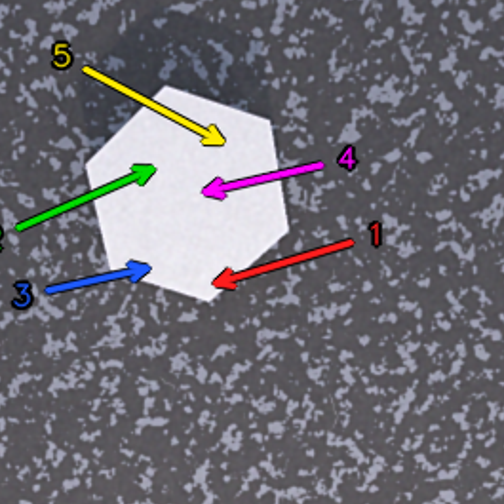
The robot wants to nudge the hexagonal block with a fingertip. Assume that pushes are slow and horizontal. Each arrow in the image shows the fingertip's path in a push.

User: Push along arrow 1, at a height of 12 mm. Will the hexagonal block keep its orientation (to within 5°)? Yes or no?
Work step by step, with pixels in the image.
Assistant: The push goes from (350, 242) to (216, 283).
In the image, it goes mostly left.
The center of mass is at (187, 198).
The push's line passes below the center of mass.
Pushing left, below the center of mass, turns it clockwise.
Answer: No
